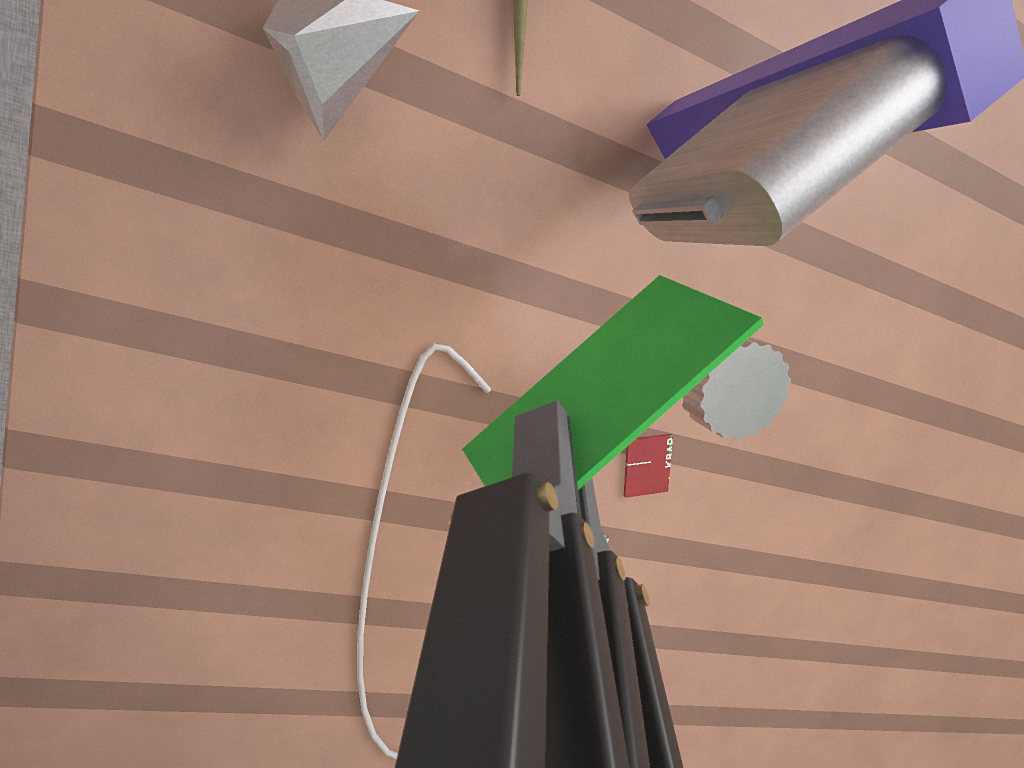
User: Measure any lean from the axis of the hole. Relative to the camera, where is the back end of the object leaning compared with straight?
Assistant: Toward the camera

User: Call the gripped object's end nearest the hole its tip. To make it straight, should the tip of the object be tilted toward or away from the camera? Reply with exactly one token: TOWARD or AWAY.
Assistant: TOWARD

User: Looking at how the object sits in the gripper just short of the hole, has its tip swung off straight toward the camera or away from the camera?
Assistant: Its tip has swung 1.9° away from the camera.

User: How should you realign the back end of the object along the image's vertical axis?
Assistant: Tilt it up

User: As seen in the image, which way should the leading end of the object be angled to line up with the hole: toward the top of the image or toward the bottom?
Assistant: bottom

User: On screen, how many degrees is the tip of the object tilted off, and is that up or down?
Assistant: 2.0°, up

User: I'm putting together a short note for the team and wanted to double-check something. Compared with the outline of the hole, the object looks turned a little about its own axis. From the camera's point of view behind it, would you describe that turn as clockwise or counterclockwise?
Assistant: Clockwise

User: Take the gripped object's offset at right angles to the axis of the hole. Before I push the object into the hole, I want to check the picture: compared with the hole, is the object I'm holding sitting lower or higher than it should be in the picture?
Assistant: lower

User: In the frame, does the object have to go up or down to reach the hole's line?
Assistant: It has to go up in the frame.

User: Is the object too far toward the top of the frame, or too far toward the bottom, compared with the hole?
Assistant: Too far toward the bottom

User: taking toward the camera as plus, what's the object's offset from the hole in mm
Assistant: +12.5 mm
